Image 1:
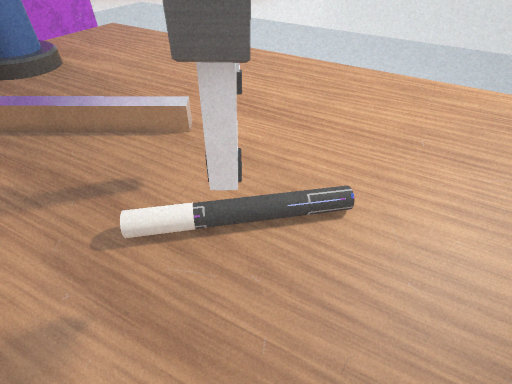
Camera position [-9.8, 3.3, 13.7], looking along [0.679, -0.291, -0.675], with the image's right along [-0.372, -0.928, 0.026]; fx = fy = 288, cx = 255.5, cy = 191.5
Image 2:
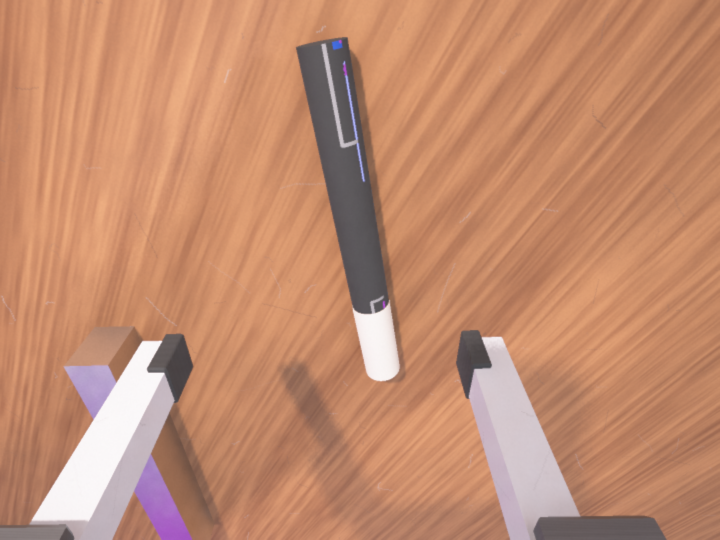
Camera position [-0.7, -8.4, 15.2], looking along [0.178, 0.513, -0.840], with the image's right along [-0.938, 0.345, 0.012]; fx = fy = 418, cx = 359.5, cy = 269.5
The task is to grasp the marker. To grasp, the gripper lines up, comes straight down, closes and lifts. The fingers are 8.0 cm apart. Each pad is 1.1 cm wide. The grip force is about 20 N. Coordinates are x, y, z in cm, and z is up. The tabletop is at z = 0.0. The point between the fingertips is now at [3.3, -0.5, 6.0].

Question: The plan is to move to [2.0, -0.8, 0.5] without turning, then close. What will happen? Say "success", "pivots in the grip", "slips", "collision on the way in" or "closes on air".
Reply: success

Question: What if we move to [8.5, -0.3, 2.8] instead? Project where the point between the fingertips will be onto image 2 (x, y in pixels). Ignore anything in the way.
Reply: [206, 330]

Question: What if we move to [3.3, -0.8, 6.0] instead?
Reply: [320, 342]

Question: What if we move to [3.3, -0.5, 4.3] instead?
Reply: [327, 313]

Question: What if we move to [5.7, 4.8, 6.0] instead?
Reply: [319, 463]
